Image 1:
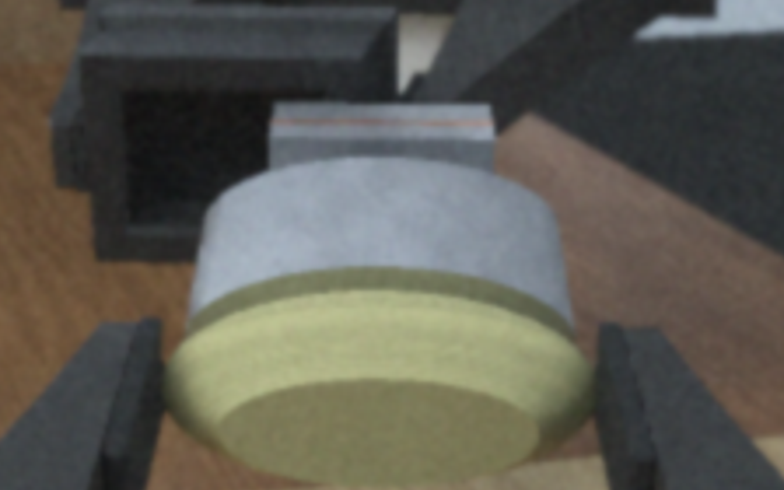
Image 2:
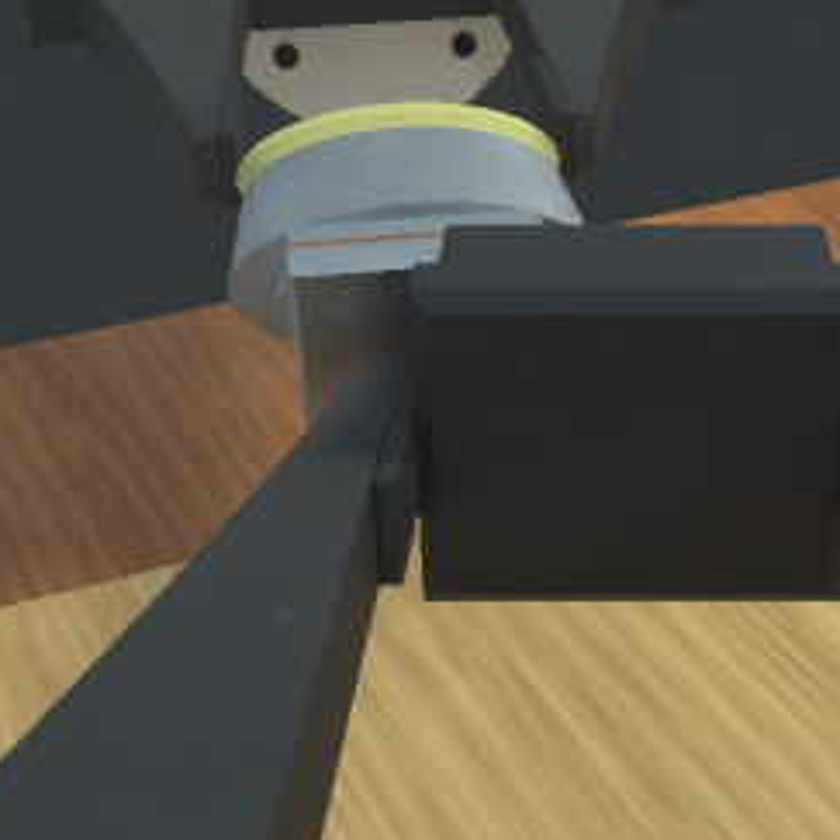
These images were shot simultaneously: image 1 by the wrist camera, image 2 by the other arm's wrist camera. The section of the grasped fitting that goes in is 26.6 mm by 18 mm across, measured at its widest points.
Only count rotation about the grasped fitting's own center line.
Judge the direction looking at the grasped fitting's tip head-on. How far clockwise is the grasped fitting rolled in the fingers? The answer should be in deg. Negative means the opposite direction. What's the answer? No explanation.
0
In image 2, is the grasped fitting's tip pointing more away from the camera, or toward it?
Toward
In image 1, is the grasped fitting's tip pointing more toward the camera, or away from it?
Away
